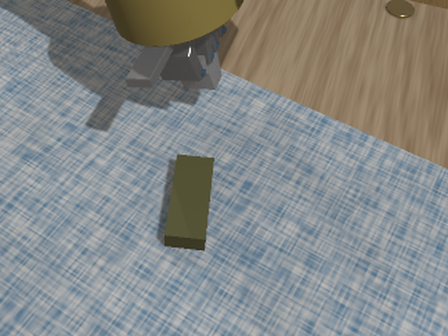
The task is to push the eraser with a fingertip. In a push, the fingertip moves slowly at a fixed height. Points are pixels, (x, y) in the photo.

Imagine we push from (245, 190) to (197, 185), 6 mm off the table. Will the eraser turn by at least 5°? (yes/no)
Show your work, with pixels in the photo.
In the photo, it goes mostly left.
The center of mass is at (190, 200).
The push's line passes above the center of mass.
Pushing left, above the center of mass, turns it counterclockwise.
Answer: yes
